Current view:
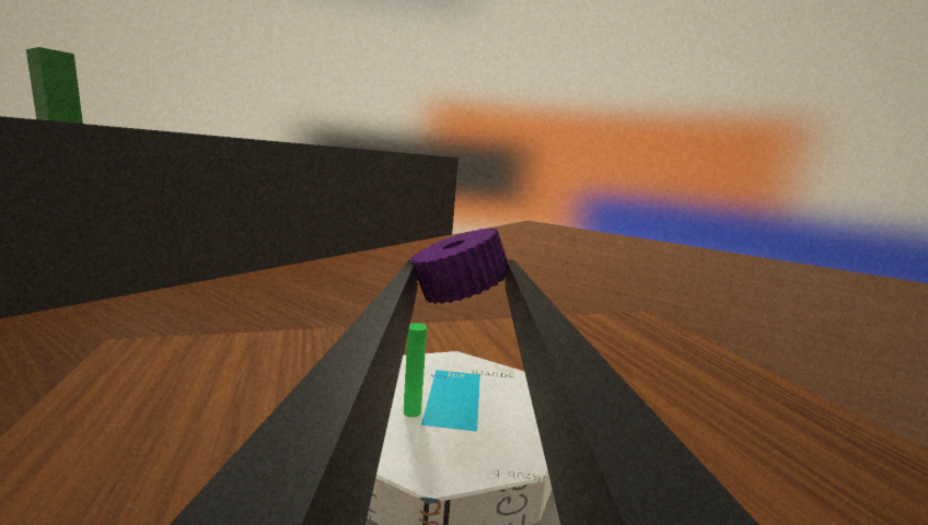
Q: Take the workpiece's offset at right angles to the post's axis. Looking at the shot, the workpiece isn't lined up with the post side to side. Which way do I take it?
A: Left

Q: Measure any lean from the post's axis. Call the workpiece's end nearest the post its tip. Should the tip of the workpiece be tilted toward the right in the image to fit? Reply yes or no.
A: no

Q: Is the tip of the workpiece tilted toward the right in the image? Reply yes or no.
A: yes

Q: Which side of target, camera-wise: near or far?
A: Near.

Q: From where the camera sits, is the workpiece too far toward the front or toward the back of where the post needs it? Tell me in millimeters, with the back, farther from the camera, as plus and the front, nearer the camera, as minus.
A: -14.6 mm

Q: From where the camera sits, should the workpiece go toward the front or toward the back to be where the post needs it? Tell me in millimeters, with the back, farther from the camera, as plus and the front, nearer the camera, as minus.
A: +14.6 mm
